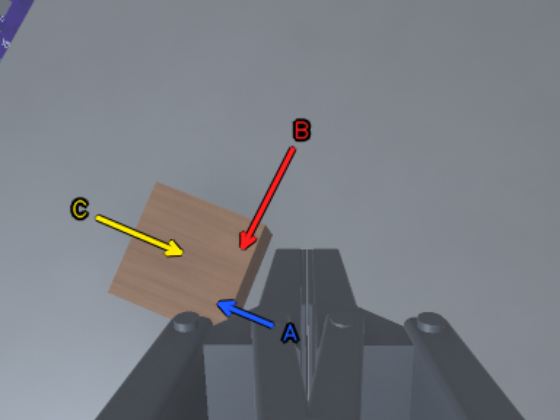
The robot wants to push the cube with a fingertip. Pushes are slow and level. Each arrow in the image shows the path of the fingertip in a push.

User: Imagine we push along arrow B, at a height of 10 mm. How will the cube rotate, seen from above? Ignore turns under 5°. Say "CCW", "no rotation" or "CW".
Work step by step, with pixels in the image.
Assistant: The push goes from [292, 149] to [243, 246].
In the image, it goes mostly down.
The center of mass is at [198, 260]. Projected to the push's height, it's at [205, 262].
The push's line passes right of the center of mass.
Pushing down, right of the center of mass, turns it clockwise.
Answer: CW
